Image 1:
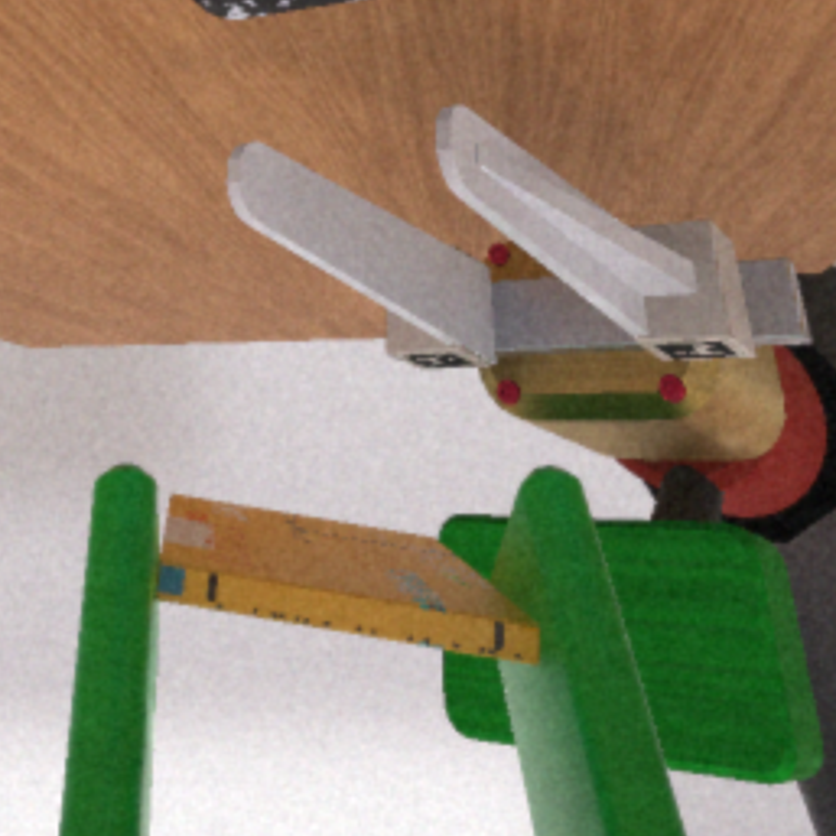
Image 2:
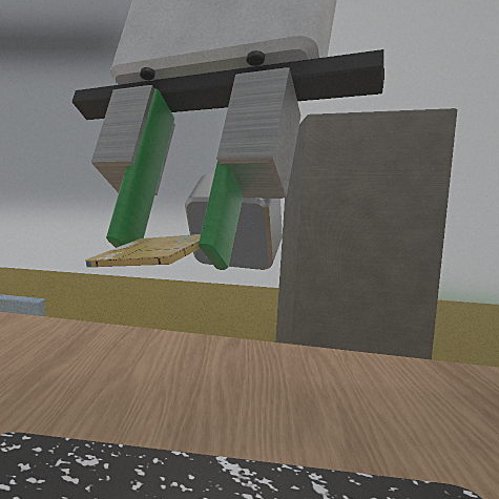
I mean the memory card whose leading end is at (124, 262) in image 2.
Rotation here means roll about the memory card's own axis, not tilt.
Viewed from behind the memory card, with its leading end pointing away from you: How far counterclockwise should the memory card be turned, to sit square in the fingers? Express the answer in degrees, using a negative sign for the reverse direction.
8
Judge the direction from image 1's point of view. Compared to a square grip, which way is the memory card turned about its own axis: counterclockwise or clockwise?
clockwise
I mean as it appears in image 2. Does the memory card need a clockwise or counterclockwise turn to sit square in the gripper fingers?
clockwise
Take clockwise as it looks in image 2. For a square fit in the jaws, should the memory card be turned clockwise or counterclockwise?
clockwise
